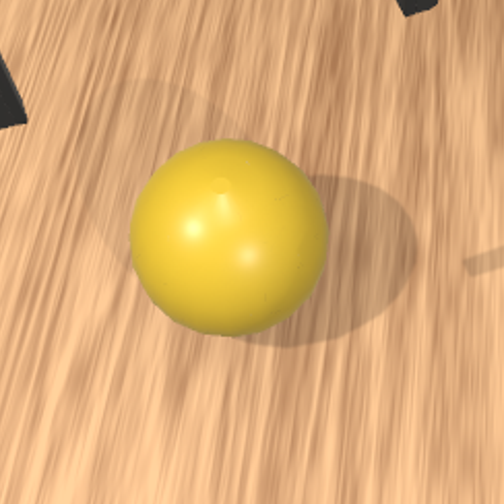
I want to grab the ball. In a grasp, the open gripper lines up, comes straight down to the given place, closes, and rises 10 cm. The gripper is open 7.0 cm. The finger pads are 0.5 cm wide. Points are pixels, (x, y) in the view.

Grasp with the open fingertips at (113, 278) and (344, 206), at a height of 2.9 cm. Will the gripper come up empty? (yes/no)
no
